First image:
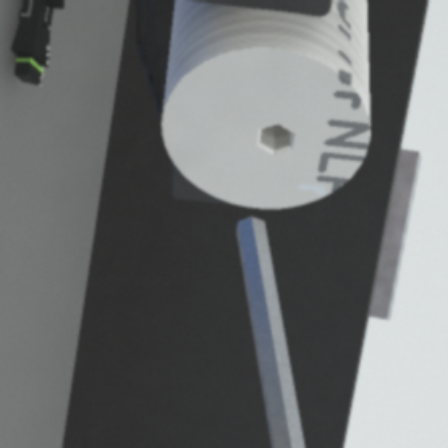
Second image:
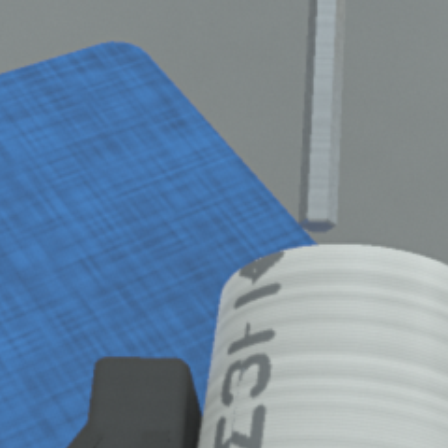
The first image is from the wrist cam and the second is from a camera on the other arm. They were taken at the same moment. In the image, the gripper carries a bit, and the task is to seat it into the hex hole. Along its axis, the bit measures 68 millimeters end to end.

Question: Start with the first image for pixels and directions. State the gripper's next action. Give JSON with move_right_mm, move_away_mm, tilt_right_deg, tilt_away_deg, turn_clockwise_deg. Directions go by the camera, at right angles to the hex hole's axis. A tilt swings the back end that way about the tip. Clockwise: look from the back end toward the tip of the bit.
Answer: {"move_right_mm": 2.8, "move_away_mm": -4.4, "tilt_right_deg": -10, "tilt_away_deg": -4, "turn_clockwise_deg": 0}
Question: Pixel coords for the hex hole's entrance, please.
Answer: (275, 139)
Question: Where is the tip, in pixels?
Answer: (250, 225)
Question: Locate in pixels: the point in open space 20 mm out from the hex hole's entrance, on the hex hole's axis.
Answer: (271, 260)
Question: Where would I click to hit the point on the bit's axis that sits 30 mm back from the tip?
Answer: (285, 433)
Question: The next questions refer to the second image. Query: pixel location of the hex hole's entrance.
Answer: (354, 310)
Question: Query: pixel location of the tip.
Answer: (317, 226)
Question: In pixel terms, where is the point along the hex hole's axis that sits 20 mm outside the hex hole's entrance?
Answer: (369, 141)
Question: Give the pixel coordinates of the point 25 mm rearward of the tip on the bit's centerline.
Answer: (326, 12)
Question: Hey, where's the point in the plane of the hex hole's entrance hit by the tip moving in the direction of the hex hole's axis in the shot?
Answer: (307, 319)
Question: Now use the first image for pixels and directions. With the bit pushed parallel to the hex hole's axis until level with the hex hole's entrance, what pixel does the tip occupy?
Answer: (253, 163)
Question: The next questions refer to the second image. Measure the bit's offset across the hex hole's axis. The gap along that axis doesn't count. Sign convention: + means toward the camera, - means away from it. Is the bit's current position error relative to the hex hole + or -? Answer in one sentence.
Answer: The error is -.
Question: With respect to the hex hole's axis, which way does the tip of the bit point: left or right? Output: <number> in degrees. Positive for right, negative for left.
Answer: 3
